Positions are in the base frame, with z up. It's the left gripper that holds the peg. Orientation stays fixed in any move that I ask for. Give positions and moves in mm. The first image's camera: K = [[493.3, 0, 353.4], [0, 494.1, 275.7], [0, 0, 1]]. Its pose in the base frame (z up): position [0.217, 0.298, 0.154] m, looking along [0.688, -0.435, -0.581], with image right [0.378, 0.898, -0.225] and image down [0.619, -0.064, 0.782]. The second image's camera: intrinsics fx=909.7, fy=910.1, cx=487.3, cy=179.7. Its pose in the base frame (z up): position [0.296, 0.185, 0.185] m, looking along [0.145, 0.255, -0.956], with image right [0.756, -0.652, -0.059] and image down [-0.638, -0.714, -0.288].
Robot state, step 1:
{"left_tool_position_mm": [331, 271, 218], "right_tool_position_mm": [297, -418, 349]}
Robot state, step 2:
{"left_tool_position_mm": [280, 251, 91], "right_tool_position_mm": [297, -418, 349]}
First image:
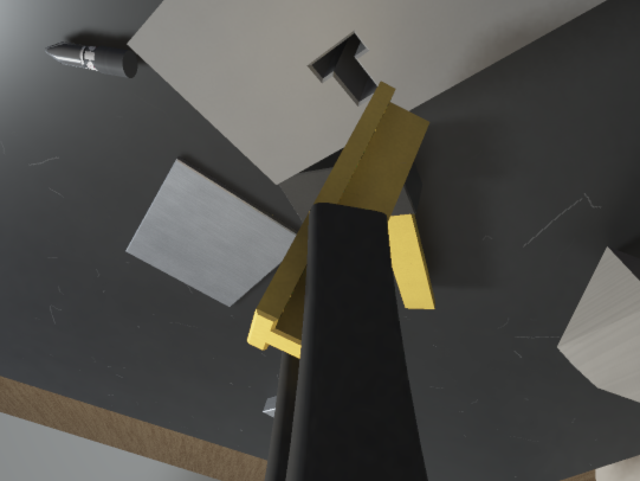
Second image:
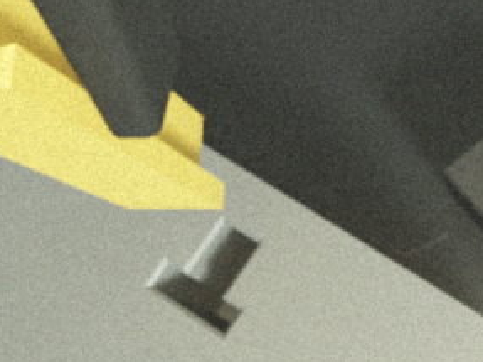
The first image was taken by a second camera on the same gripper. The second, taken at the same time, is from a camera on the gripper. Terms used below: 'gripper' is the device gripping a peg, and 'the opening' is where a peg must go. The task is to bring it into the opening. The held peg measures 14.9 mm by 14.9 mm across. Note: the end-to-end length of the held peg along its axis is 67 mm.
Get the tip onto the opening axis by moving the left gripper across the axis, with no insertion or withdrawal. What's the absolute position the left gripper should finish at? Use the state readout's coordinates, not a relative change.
[272, 238, 91]
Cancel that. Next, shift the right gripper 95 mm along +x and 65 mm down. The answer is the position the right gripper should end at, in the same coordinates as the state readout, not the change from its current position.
[392, -418, 284]
